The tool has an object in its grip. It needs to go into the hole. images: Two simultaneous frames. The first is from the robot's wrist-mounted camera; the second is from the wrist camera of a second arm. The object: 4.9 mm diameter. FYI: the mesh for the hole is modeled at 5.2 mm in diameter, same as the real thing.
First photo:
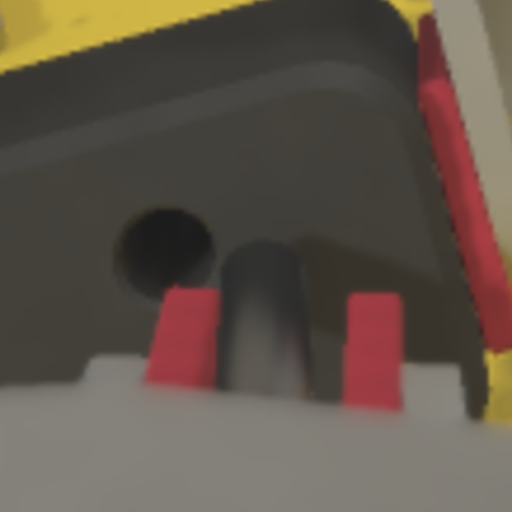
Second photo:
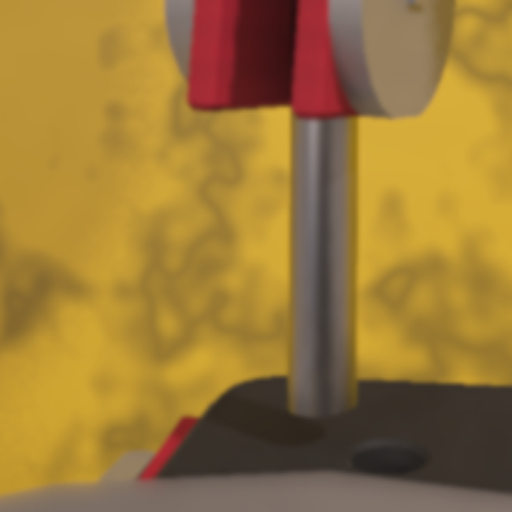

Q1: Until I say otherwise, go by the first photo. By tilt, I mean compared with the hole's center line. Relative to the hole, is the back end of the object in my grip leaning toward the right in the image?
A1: Yes
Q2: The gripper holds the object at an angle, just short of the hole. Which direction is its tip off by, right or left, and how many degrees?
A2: Left, 4 degrees
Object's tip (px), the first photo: x=261, y=285
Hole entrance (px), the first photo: x=167, y=258
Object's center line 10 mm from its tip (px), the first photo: x=261, y=378
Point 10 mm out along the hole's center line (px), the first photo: x=143, y=346
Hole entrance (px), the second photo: x=388, y=455
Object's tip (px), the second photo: x=322, y=404
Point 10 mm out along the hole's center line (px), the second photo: x=397, y=310
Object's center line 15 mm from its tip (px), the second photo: x=324, y=191
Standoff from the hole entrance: 2.7 mm
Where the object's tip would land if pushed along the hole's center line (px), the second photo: x=319, y=442
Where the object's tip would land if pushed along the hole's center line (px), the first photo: x=264, y=263
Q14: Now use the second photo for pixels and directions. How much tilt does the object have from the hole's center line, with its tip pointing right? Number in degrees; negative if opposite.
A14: 4
